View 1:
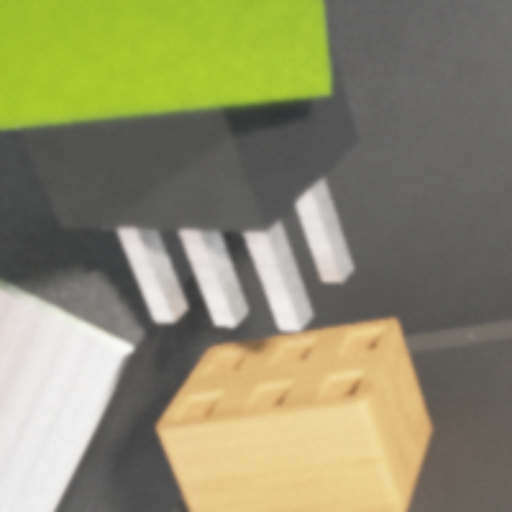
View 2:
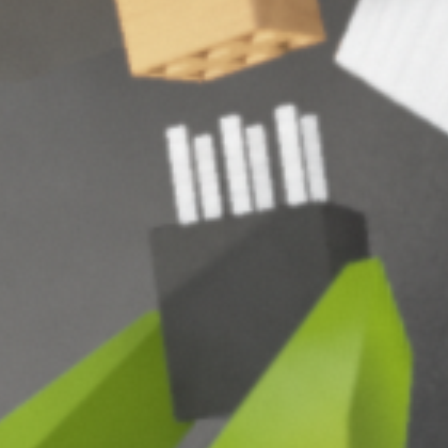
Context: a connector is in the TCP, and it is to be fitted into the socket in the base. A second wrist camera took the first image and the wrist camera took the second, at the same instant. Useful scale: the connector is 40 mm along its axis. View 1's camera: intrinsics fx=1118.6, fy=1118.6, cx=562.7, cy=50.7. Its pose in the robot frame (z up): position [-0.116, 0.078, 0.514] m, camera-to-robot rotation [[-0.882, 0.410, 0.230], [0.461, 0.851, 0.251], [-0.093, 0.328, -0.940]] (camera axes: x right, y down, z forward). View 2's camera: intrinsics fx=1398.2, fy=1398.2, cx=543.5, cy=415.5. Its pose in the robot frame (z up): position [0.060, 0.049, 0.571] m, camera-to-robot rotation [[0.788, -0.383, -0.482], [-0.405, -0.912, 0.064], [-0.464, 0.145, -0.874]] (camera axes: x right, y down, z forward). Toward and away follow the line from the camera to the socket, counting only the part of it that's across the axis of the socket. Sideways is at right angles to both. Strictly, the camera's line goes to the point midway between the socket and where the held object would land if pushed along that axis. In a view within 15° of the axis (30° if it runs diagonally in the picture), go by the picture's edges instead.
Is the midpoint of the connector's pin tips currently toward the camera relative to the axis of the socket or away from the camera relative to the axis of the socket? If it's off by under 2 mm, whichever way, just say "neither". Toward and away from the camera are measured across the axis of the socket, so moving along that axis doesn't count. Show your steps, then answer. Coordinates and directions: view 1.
View 1: leading end at [255, 294], socket at [281, 372]
View 2: leading end at [245, 123], socket at [229, 56]
Let g be the gap along the axis, d the offset away from view 1's camera, and s the offset to the right in view 1
s ≈ 0.1 mm
In view 1 it looks 8.5 mm out along the axis: 0.88 g + 0.48 d = 8.5
In view 2 it looks 0.3 mm across the axis (right is positive): 0.92 d - 0.38 s = 0.3
Solving: g = 9.5 mm, d = 0.4 mm
Answer: neither

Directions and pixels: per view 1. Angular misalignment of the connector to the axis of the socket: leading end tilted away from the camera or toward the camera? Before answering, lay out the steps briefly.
Leading end at [255, 294]
20 mm back along its center line: [193, 127]
If it were straight, that would be at [193, 122]
The difference has a component of 4.2 px toward the camera
At about 2.74 px/mm, that's 4.2 / 2.74 = 1.5 mm
Its tail end leans asin(1.5 / 20) = 4° that way, so its leading end points away from the camera
Answer: away

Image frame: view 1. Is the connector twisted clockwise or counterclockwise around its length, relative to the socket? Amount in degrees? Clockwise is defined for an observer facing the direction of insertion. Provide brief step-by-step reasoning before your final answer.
Across its leading end, its midline runs from [225, 325] to [282, 265]
Matched to the socket, that would run from [238, 325] to [270, 266]
So it's rolled about 16° clockwise
Answer: 16° clockwise
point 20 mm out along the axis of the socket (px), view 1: [222, 207]
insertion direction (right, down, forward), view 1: [0.23, 0.93, 0.30]
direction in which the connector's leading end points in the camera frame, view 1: [0.20, 0.91, 0.37]
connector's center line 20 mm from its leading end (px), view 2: [265, 266]
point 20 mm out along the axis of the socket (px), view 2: [259, 199]
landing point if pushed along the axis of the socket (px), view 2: [231, 56]
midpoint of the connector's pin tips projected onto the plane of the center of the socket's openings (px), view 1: [282, 369]

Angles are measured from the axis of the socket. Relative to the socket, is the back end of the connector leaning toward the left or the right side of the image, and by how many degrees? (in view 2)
Toward the left side, 4 degrees

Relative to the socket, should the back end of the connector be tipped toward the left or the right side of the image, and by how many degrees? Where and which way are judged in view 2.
Toward the right side, 4 degrees
